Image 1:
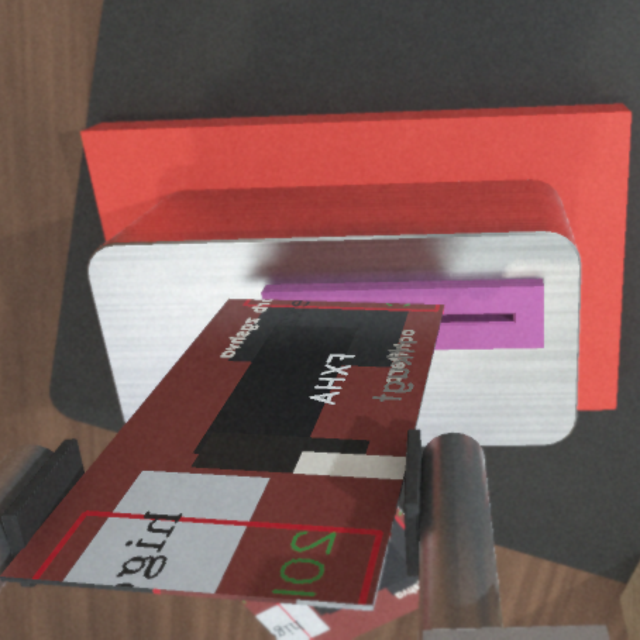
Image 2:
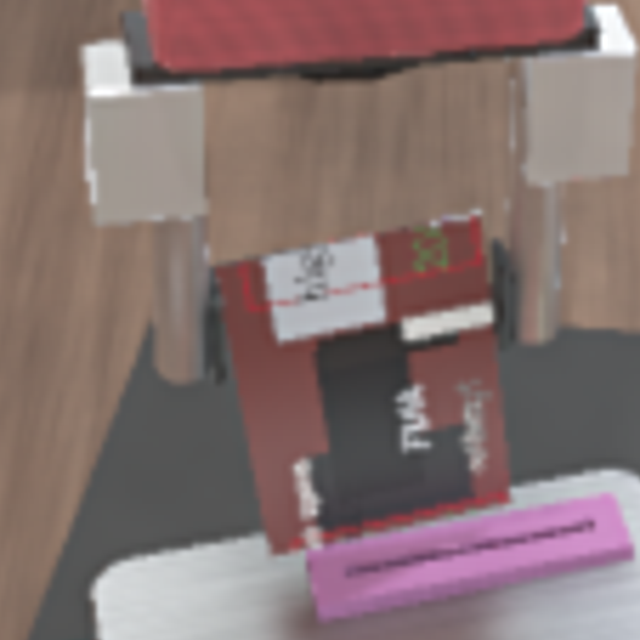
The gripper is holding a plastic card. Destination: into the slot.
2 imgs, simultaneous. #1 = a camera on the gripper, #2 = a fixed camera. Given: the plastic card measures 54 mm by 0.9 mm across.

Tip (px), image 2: (391, 529)
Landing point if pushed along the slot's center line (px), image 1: (337, 297)
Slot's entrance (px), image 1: (403, 320)
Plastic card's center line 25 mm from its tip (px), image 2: (380, 450)
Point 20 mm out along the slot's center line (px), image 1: (394, 361)
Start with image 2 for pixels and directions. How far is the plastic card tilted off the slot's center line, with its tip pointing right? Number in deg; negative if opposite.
3
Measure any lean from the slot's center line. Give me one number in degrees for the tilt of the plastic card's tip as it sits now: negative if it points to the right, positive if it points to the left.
-3°
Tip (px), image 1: (334, 302)
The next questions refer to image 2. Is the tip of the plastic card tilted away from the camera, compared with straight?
Yes
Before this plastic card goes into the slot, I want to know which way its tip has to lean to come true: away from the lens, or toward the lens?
Toward the lens
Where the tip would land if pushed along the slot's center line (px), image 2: (392, 539)
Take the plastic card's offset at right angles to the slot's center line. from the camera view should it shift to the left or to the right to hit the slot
to the right
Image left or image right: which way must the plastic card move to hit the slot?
Image right
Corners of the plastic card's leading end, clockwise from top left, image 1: (234, 298), (438, 304), (438, 307), (234, 301)
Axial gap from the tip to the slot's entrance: 3.2 mm
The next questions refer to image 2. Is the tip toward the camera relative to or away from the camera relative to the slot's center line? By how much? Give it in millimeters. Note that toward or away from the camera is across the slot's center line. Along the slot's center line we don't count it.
Away, 4.0 mm
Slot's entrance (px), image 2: (469, 547)
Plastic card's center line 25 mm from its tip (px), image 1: (305, 357)
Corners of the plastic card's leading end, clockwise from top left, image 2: (276, 553), (505, 502), (505, 505), (276, 556)
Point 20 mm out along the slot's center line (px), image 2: (467, 481)
